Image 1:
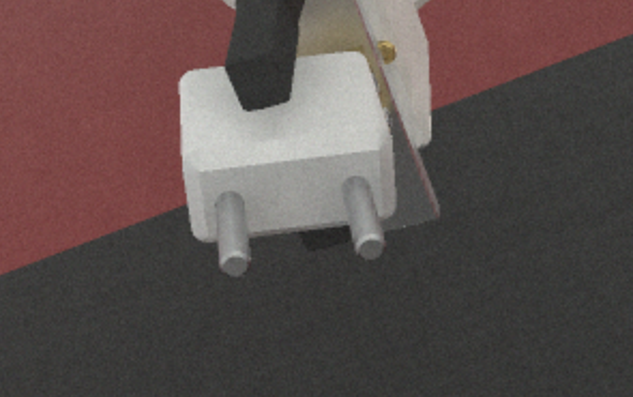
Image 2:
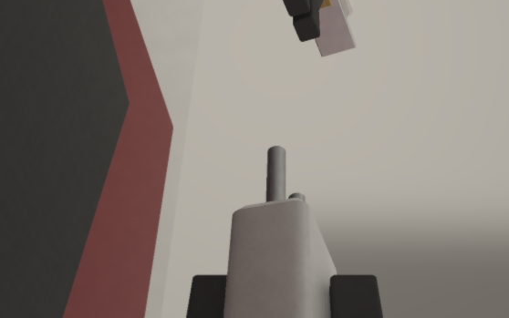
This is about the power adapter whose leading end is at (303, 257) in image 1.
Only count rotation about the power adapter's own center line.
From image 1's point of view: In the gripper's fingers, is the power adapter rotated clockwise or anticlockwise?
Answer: Clockwise
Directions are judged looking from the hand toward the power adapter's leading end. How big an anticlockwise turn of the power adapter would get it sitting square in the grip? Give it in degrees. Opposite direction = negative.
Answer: -15
